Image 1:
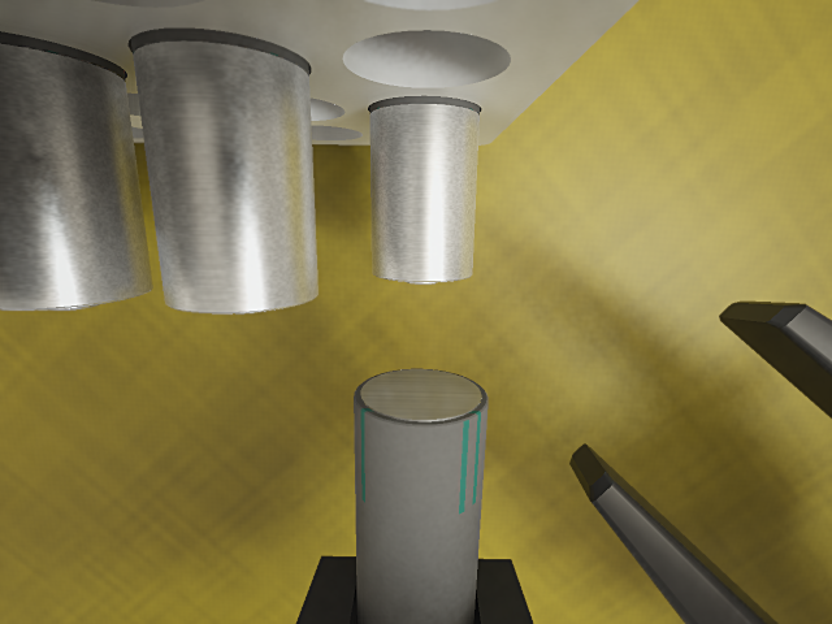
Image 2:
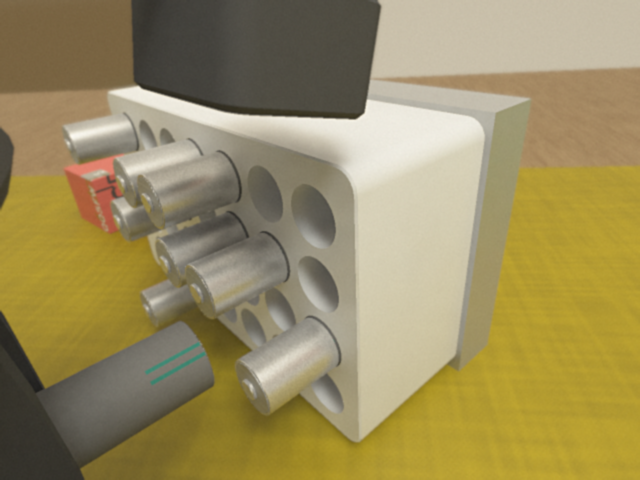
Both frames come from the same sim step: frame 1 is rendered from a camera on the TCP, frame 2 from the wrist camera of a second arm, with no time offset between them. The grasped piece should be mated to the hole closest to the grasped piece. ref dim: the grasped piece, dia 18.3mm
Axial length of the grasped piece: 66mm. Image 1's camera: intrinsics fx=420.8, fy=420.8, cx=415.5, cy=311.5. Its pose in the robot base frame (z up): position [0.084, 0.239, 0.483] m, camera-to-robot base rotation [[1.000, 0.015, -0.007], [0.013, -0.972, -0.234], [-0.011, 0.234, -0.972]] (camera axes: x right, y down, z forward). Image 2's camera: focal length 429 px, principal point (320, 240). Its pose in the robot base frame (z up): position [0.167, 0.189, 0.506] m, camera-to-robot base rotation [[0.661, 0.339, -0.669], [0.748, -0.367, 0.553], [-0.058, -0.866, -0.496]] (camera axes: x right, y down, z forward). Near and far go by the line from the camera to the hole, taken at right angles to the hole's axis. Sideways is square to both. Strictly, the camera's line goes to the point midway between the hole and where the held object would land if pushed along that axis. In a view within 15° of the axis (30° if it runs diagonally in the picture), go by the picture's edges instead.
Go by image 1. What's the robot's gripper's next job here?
It's lined up and straight, so push it straight in.
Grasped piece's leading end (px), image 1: (421, 391)
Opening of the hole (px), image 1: (426, 64)
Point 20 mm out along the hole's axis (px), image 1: (423, 241)
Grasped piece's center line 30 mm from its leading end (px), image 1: (416, 572)
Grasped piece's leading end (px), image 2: (196, 353)
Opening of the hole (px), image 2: (317, 284)
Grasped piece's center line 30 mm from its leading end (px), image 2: (68, 425)
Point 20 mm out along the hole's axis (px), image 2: (263, 315)
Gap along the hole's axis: 40.3 mm
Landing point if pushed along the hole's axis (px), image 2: (317, 285)
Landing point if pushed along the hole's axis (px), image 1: (426, 65)
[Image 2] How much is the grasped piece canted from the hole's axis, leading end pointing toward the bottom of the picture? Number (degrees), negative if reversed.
0
